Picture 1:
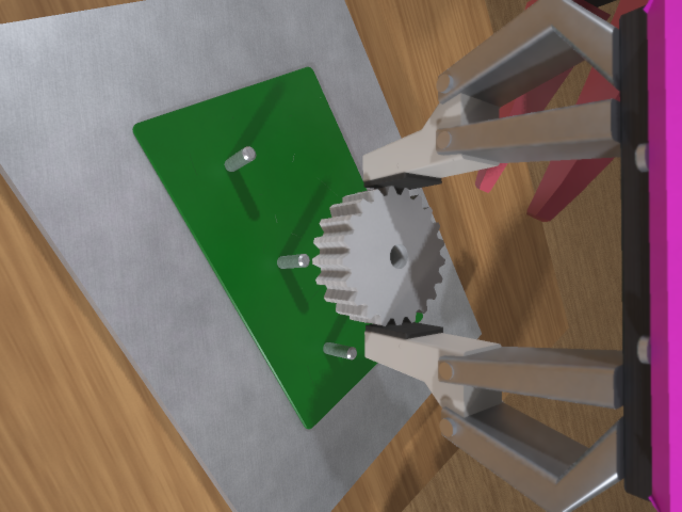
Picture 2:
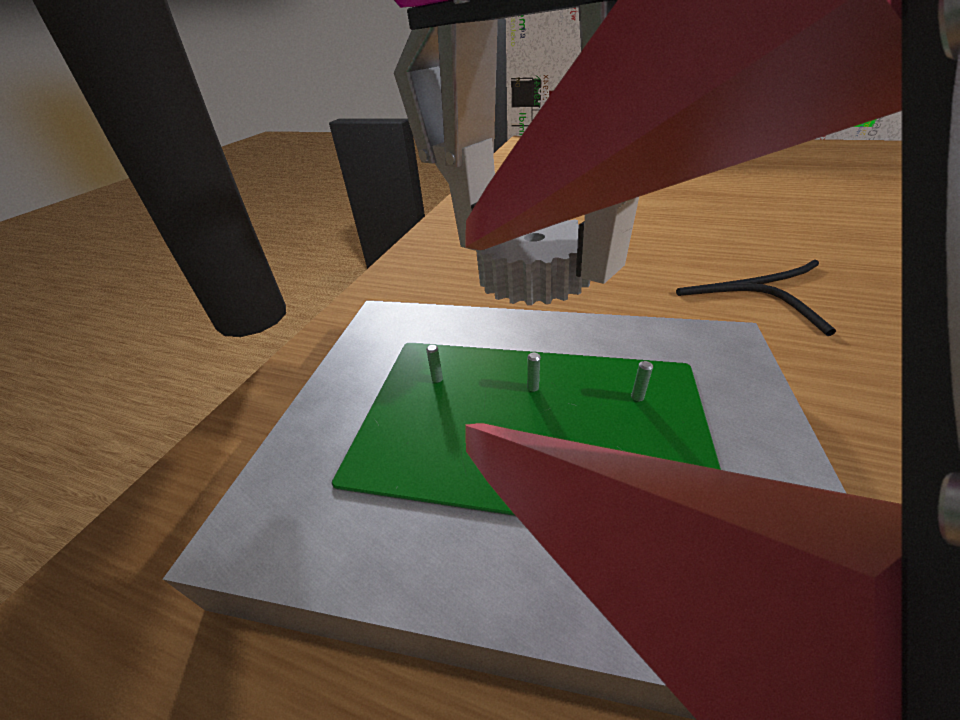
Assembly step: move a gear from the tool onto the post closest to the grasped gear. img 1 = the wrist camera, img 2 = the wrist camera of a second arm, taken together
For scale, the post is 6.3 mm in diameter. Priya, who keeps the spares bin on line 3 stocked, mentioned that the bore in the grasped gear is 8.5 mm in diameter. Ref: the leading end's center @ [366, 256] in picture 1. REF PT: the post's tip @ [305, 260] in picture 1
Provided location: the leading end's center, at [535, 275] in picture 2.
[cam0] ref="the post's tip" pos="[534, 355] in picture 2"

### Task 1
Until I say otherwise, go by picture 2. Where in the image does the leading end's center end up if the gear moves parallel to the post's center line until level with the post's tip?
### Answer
[532, 354]
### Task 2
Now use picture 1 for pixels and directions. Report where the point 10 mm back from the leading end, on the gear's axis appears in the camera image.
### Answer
[384, 256]
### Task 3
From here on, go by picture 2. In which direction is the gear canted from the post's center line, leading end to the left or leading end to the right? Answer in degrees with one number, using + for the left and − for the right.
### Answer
-2
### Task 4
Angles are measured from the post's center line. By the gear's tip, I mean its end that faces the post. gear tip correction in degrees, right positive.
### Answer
-2
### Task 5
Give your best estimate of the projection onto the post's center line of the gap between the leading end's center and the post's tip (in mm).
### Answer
44.0 mm
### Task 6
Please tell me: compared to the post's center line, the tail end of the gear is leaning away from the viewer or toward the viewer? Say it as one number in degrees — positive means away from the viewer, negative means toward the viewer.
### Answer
2
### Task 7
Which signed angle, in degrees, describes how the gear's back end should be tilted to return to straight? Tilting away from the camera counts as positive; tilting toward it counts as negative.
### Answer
-2°
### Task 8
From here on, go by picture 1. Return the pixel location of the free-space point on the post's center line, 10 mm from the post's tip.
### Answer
[317, 259]
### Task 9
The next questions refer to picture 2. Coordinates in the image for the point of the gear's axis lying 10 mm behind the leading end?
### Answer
[534, 254]
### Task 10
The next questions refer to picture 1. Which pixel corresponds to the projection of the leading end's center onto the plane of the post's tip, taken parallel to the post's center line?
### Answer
[305, 262]
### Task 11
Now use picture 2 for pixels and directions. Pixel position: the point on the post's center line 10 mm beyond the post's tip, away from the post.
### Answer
[534, 339]
